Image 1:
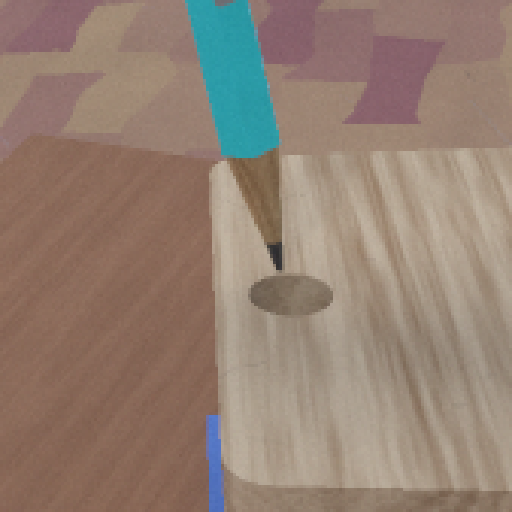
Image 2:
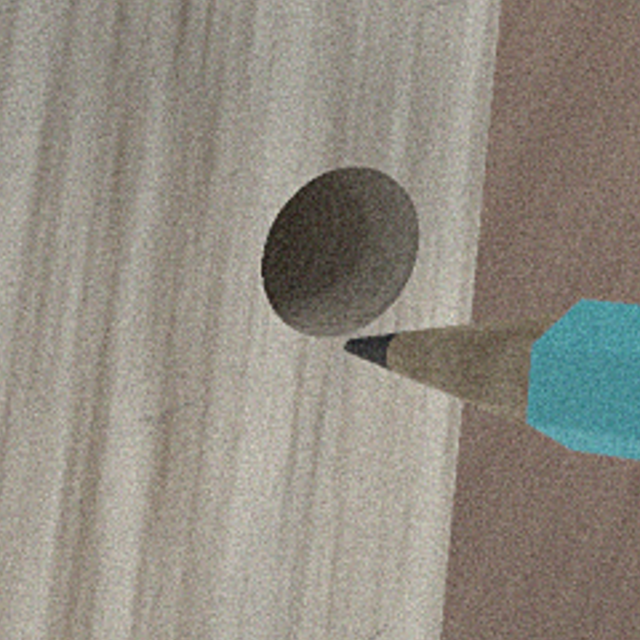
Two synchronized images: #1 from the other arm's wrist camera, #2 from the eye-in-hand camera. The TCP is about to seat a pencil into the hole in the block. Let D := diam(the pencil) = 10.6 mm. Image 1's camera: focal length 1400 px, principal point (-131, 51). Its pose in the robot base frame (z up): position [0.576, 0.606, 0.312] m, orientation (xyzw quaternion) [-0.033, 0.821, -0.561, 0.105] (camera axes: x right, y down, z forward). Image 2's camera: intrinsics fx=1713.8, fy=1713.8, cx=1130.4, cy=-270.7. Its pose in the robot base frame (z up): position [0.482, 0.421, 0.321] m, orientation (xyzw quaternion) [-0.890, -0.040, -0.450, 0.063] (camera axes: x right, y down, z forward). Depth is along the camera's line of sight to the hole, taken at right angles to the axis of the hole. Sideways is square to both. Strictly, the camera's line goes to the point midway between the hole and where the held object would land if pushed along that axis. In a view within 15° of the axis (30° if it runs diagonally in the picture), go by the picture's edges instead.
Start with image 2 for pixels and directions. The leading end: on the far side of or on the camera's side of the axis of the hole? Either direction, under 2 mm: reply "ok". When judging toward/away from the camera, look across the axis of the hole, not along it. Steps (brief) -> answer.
Image 2: leading end at (350, 345), hole at (343, 250)
Image 1: leading end at (279, 270), hole at (291, 294)
Let g be the gap along the axis, d the offset away from image 2's camera, and s the offset downward in image 2
s ≈ 6.8 mm
In image 2 it looks 2.8 mm out along the axis: 0.51 g + 0.86 d - 0.04 s = 2.8
In image 1 it looks 4.0 mm out along the axis: 0.85 g + 0.12 d + 0.51 s = 4.0
Solving: g = 0.1 mm, d = 3.5 mm
Answer: far side
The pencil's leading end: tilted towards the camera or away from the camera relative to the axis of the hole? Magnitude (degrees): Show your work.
Leading end at (350, 345)
20 mm back along its center line: (532, 368)
If it were straight, that would be at (496, 382)
The difference has a component of 32.3 px away from the camera
At about 11.16 px/mm, that's 32.3 / 11.16 = 2.9 mm
Its back end leans asin(2.9 / 20) = 8° that way, so its leading end points towards the camera
Answer: 8 degrees towards
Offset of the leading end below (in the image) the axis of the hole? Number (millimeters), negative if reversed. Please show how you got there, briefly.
Leading end at (350, 345), hole at (343, 250)
Gap along the axis ≈ 0.2 mm
Pushed straight in, it lands at (348, 345)
Its miss has a component of 91.9 px down in the image
Scale that way ≈ 13.61 px/mm
Offset = 91.9 / 13.61 = 6.8 mm
Answer: 6.8
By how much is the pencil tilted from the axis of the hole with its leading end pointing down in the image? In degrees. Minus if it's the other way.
4
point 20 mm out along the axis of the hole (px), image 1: (287, 185)
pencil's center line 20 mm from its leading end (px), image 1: (255, 166)
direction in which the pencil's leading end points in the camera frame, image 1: [0.29, 0.90, 0.33]
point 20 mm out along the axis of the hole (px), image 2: (488, 278)
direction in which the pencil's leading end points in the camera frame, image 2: [-0.89, 0.08, 0.45]
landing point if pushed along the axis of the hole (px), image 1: (279, 271)
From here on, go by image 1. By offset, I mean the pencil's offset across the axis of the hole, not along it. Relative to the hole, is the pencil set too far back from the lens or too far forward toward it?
Too far back from the lens, 7.4 mm.
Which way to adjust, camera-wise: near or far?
Near.
